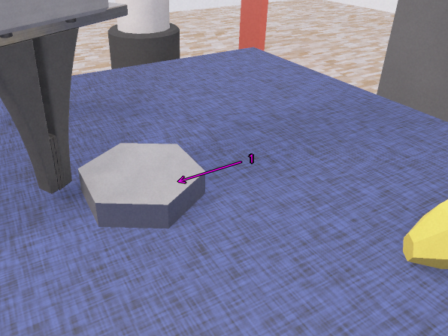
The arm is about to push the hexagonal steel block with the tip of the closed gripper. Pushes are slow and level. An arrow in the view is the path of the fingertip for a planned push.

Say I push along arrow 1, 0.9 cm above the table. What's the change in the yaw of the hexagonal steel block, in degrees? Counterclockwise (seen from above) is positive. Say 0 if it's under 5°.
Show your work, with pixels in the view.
The push goes from (241, 161) to (178, 181).
In the view, it goes mostly left.
The center of mass is at (141, 181).
The push's line passes below the center of mass.
Pushing left, below the center of mass, turns it clockwise.
Answer: -16
